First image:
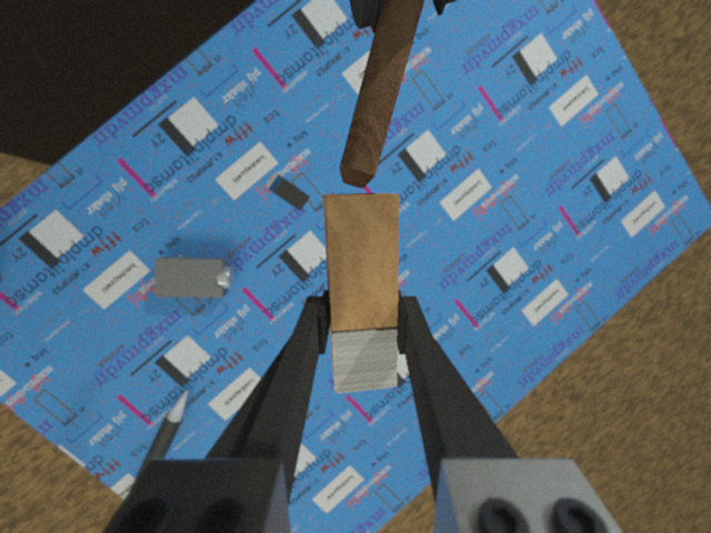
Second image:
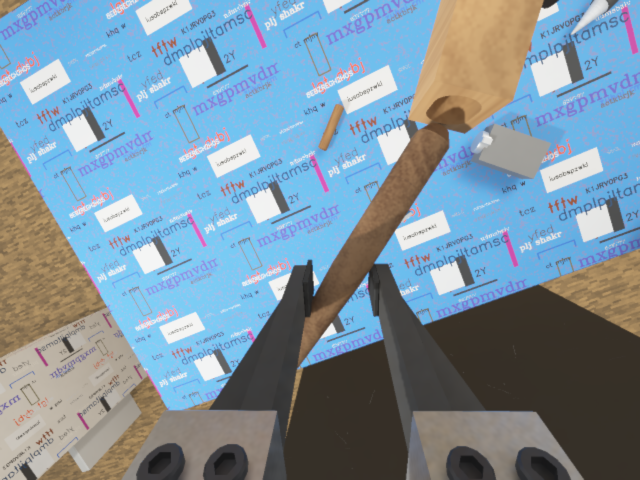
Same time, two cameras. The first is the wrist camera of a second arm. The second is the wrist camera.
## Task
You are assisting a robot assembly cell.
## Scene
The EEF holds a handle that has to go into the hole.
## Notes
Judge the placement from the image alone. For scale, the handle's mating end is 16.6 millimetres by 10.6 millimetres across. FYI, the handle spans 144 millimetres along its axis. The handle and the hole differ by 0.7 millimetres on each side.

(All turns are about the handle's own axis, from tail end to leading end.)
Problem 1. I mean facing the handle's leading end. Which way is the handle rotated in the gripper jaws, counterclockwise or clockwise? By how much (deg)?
clockwise, 0.4°
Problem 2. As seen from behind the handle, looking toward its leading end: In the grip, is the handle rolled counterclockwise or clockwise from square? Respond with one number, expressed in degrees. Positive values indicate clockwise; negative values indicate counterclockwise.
-0.4
